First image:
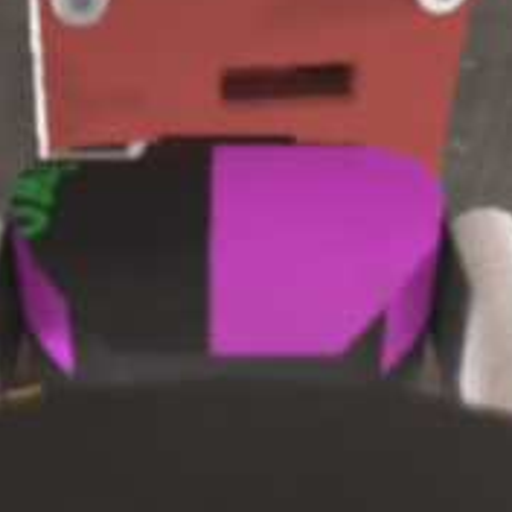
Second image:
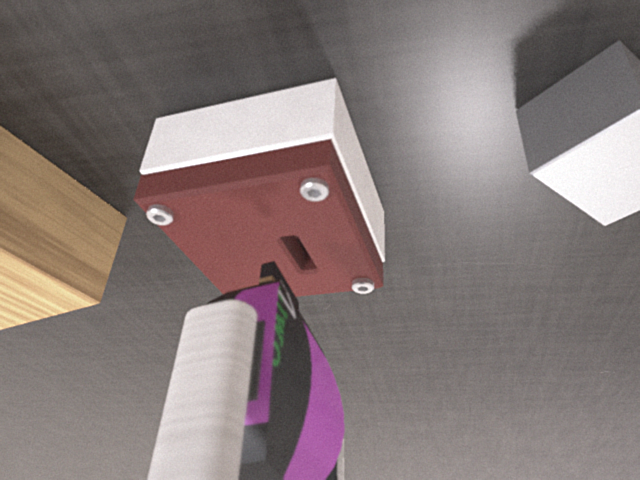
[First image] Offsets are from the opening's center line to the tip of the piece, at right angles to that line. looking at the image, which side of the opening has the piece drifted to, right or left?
left
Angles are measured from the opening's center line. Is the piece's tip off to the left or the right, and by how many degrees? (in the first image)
The right, 7.2°
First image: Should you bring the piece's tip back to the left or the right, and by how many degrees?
The left, 7.2°
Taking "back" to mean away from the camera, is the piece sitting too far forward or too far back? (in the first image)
too far forward
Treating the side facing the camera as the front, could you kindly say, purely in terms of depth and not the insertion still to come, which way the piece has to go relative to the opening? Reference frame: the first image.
Toward the back
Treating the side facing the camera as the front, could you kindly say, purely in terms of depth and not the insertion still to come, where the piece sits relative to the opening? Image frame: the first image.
In front of it
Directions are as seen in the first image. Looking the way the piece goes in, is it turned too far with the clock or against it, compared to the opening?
Against it
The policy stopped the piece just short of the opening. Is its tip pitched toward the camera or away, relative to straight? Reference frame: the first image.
Its tip is pitched away from the camera.
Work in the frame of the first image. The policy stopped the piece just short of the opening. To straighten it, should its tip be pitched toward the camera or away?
Its tip should be pitched toward the camera.
